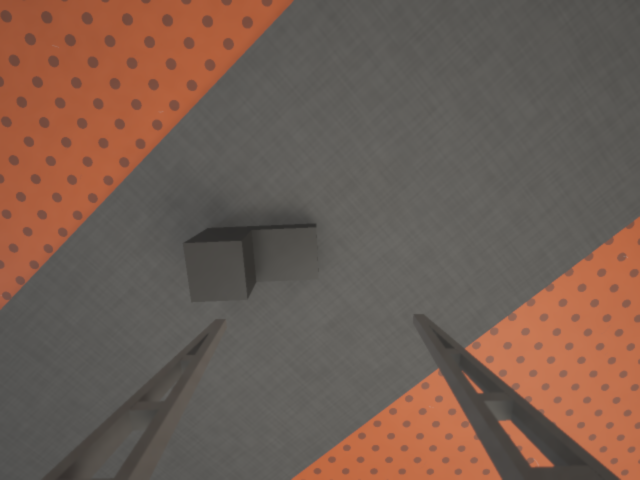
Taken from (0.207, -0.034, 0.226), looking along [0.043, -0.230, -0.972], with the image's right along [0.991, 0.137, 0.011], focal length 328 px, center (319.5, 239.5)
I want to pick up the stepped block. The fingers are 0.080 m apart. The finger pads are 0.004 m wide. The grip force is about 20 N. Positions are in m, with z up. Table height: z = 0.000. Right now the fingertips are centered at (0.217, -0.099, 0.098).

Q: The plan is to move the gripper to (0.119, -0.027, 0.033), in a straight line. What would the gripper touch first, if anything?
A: Nothing

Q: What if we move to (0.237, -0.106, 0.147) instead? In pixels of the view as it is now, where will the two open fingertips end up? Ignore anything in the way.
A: (249, 433) and (527, 426)

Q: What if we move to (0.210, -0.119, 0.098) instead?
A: (206, 362) and (387, 357)
